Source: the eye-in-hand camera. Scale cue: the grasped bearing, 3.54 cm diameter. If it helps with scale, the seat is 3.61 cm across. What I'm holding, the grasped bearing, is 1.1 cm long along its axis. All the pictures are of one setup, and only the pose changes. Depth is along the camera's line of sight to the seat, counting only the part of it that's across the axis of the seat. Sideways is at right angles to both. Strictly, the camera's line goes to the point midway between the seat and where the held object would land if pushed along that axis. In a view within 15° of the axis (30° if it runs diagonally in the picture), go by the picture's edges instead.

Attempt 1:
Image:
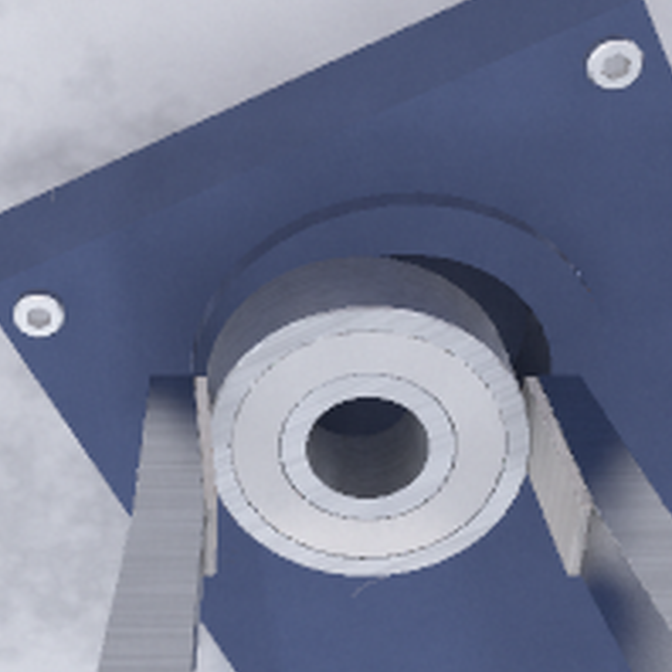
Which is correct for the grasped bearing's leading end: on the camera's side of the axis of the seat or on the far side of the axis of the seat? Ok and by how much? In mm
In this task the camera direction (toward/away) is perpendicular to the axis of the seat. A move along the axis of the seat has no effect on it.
Camera's side, 2 mm
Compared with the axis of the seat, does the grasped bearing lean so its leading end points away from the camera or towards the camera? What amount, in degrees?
Away, 4 degrees
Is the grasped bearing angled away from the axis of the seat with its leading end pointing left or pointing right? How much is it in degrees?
Right, 1 degree

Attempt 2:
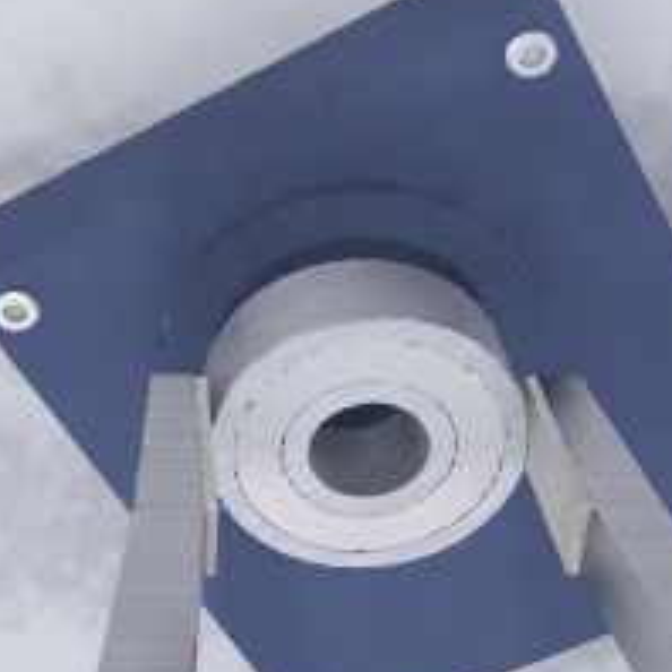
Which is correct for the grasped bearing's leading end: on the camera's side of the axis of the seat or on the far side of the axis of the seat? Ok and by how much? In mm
Camera's side, 6 mm
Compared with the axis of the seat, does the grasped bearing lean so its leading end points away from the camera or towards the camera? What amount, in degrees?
0 degrees
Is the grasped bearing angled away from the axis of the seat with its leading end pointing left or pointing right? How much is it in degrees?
0 degrees

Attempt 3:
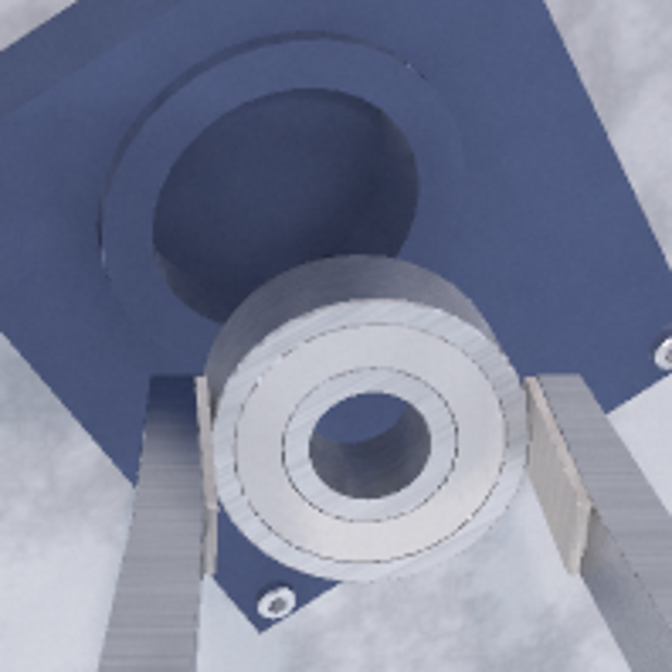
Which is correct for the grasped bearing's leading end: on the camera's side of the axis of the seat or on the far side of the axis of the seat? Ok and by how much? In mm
Far side, 11 mm
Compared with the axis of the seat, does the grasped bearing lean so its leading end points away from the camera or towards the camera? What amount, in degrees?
Away, 13 degrees
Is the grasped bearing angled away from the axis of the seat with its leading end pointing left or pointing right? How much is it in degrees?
Right, 7 degrees

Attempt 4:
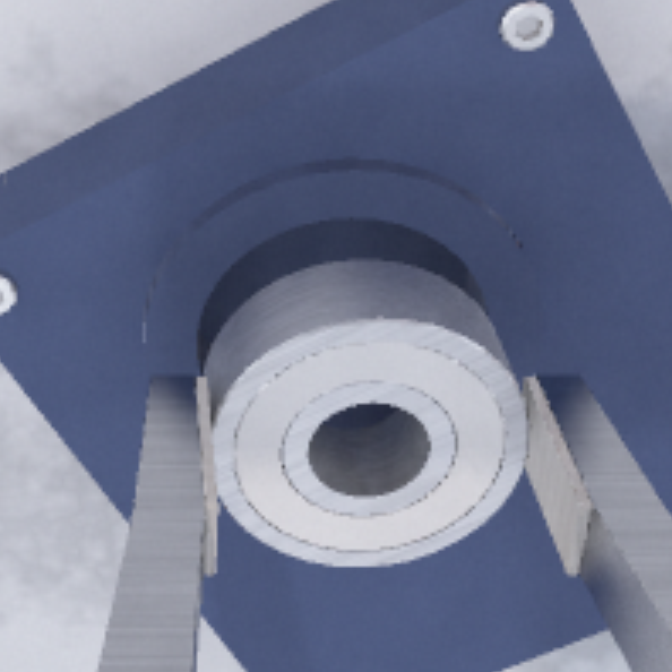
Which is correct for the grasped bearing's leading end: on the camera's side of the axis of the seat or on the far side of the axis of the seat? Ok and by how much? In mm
0 mm
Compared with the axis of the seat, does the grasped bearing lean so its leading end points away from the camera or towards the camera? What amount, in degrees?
0 degrees
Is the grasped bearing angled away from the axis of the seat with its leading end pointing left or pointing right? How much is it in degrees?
0 degrees

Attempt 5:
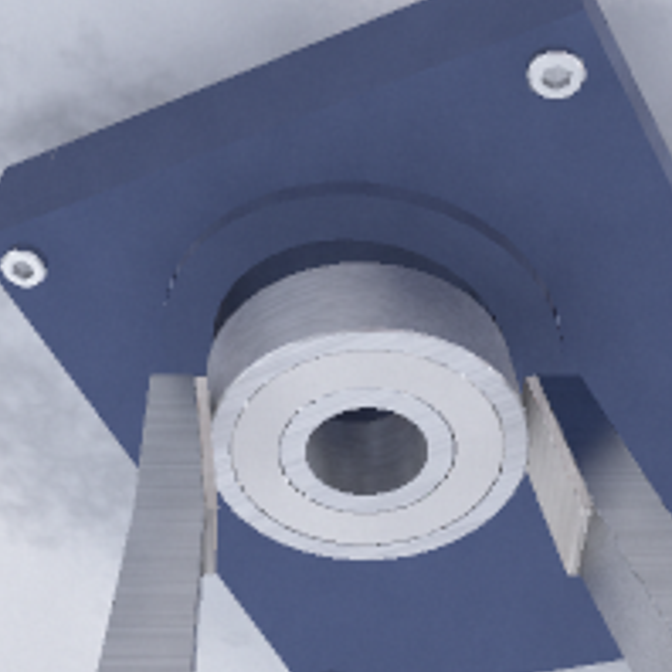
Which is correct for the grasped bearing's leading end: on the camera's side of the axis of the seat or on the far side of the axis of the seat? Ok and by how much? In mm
Camera's side, 4 mm
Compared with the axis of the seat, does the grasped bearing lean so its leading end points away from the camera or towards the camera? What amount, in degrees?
Away, 1 degree
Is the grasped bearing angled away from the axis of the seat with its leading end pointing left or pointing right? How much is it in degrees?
Left, 8 degrees

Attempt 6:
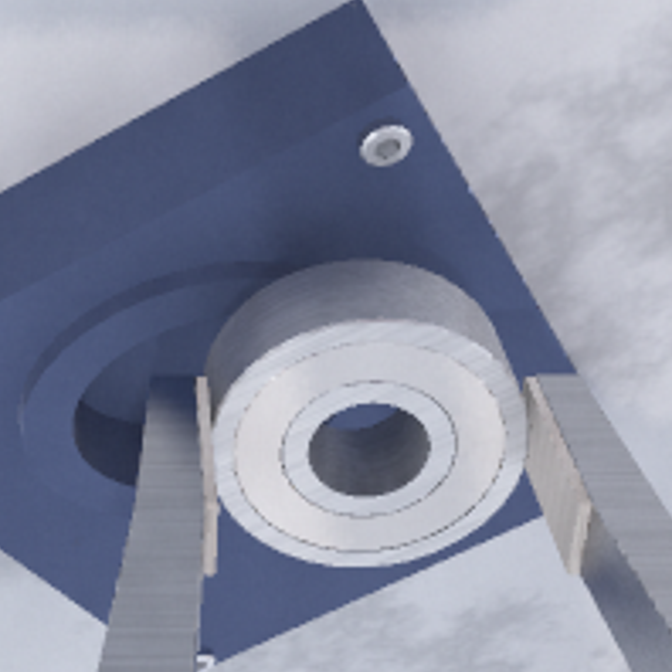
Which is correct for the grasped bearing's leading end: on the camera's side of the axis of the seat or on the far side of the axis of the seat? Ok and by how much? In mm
Camera's side, 10 mm
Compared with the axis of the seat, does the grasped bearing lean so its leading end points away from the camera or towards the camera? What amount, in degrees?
Away, 15 degrees
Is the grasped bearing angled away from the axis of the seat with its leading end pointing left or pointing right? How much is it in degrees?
Right, 6 degrees

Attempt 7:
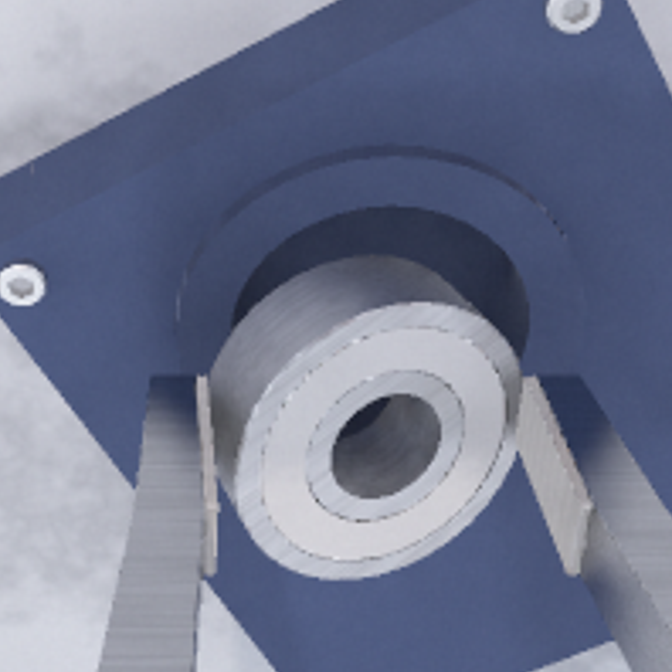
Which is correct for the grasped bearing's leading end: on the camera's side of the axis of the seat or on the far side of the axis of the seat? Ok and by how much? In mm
Far side, 2 mm
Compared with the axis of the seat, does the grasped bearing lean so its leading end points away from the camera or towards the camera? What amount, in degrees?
Away, 1 degree
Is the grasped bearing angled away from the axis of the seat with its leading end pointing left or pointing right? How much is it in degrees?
Left, 17 degrees
